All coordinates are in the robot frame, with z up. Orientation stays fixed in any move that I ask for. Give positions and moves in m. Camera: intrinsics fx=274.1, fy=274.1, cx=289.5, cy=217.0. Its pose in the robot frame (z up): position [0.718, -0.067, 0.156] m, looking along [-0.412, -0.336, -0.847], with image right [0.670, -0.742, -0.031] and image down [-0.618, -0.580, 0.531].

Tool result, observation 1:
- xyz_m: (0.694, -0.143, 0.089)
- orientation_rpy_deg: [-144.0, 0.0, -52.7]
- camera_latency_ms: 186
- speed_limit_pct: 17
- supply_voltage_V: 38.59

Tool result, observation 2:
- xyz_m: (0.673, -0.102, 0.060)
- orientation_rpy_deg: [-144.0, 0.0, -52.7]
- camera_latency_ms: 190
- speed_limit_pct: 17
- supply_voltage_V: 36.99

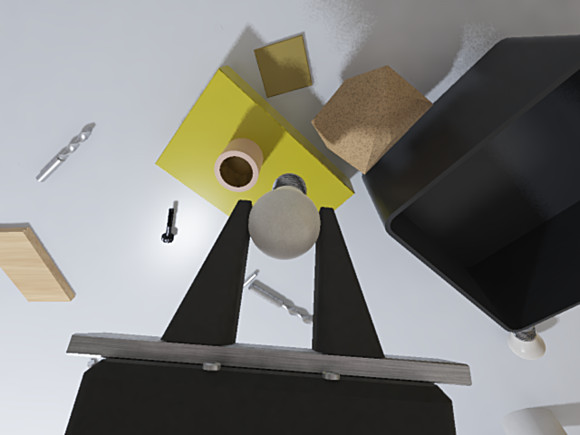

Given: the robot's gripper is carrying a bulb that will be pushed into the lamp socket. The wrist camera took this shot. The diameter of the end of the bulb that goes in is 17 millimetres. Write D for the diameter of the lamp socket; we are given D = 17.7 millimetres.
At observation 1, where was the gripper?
(0.694, -0.143, 0.089)

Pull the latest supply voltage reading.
36.99 V

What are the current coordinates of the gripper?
(0.673, -0.102, 0.060)

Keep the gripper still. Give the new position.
(0.673, -0.102, 0.060)
